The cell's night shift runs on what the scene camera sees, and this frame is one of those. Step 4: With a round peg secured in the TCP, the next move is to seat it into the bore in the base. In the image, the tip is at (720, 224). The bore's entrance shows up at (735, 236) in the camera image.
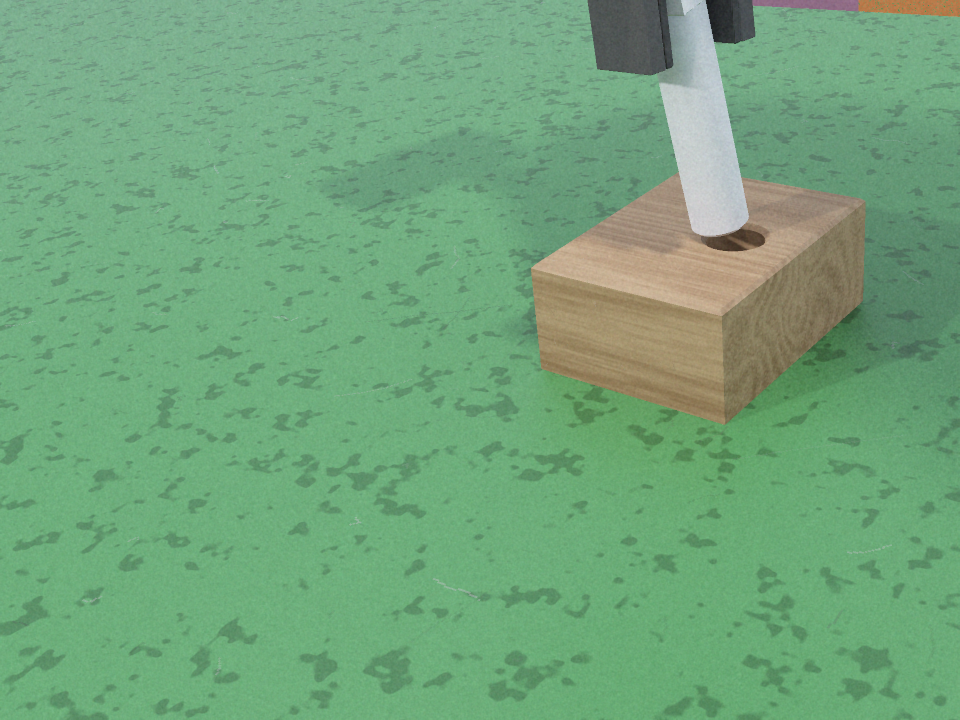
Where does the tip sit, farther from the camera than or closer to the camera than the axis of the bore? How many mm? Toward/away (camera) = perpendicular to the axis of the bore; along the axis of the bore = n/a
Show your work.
Tip at (720, 224), bore at (735, 236)
Gap along the axis ≈ 2.7 mm
Pushed straight in, it lands at (721, 235)
Its miss has a component of 2.1 px farther from the camera
Scale that way ≈ 1.74 px/mm
Offset = 2.1 / 1.74 = 1.2 mm
Answer: 1.2 mm farther

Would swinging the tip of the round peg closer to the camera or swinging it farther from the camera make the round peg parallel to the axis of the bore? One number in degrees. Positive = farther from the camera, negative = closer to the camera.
-3

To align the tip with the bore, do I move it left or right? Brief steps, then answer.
Tip at (720, 224), bore at (735, 236)
Gap along the axis ≈ 2.7 mm
Pushed straight in, it lands at (721, 235)
Its miss has a component of 14.5 px left
Scale that way ≈ 4.21 px/mm
Offset = 14.5 / 4.21 = 3.4 mm
Answer: right

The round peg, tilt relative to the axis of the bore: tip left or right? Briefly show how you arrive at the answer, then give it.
Tip at (720, 224)
50 mm back along its center line: (678, 28)
If it were straight, that would be at (714, 20)
The difference has a component of 36.0 px left
At about 4.54 px/mm, that's 36.0 / 4.54 = 7.9 mm
Its top leans asin(7.9 / 50) = 9° that way, so its tip points right
Answer: right

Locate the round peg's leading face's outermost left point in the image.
(696, 229)

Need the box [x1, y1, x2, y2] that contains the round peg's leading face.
[696, 212, 745, 237]

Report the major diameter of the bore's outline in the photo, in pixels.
59

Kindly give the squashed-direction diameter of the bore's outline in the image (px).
24

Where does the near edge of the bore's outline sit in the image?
(736, 249)

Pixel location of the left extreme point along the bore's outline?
(706, 237)

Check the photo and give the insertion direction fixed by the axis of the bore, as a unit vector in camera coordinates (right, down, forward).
[0.11, 0.87, 0.49]

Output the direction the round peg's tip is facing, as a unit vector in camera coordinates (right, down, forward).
[0.27, 0.83, 0.49]

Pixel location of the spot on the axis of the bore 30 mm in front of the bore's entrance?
(732, 118)
